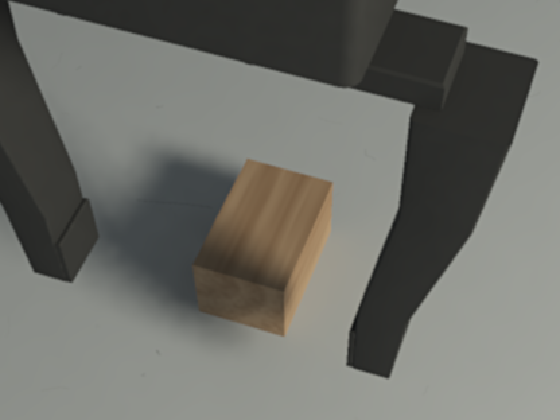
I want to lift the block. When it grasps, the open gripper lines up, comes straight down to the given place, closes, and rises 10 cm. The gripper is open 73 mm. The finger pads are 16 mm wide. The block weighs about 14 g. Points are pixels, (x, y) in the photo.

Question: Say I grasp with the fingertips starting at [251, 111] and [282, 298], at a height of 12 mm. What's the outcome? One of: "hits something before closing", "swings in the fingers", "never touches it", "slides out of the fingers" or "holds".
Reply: hits something before closing
